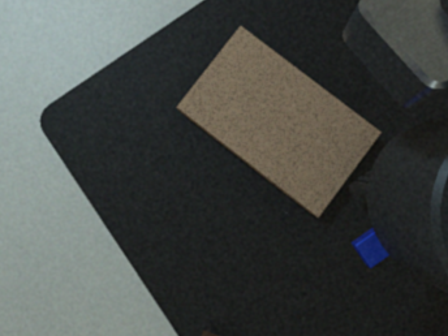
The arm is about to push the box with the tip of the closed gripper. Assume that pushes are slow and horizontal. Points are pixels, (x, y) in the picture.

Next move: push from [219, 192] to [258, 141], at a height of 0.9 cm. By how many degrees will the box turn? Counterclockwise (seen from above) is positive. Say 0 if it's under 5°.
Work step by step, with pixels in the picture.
In the picture, it goes mostly up.
The center of mass is at [275, 120].
The push's line passes through the center of mass.
Pushing up, through the center of mass, slides it with almost no turn.
Answer: 0
